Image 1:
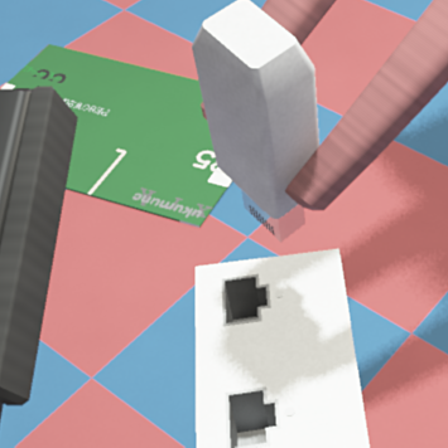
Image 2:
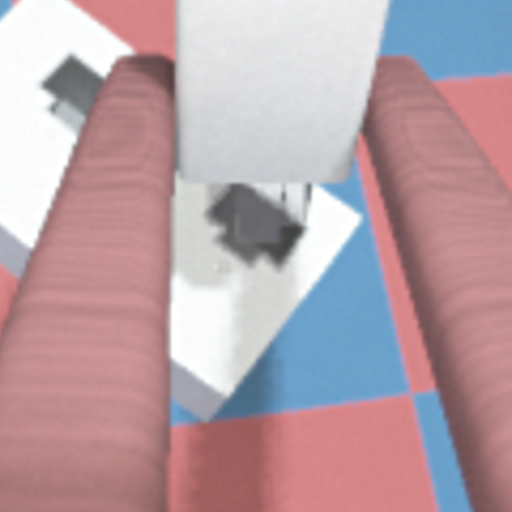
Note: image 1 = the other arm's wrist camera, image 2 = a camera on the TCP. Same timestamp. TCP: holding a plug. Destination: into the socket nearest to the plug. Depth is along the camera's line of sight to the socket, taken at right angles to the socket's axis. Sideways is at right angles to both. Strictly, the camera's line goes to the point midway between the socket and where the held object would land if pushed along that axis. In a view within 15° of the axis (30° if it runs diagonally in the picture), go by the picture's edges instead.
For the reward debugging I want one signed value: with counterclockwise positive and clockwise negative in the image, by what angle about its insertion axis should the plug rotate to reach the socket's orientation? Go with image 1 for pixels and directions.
-36°

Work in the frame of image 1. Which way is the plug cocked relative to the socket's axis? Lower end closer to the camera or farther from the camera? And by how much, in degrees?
farther, 11°

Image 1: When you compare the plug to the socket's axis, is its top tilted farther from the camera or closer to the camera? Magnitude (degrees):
closer, 11°

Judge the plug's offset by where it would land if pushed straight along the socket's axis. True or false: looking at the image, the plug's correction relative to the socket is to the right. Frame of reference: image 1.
False

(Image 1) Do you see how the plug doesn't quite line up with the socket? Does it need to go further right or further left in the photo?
It needs to go further left.
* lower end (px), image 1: x=274, y=216
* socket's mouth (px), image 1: x=241, y=299
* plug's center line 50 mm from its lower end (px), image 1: x=252, y=54
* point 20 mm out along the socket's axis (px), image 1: x=229, y=240
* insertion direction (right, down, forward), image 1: [0.00, 0.73, 0.68]
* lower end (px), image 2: x=255, y=202
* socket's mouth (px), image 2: x=258, y=222
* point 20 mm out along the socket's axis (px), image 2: x=291, y=164
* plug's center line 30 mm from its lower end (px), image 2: x=270, y=55
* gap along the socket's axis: 25.9 mm
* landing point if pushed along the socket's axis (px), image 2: x=216, y=273
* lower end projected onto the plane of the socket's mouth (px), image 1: x=285, y=294

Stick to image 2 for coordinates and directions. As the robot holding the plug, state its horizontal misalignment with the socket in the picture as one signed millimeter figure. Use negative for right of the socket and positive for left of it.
+1.5 mm
